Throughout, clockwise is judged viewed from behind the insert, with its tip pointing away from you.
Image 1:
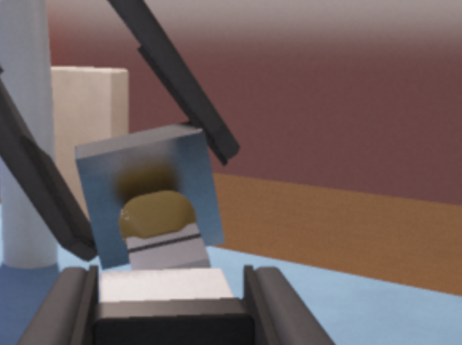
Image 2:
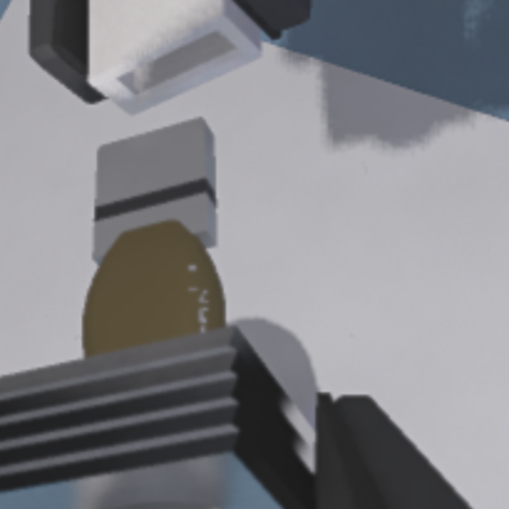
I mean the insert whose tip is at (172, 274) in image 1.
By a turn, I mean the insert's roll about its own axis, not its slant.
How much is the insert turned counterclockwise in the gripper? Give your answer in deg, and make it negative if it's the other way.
24.8
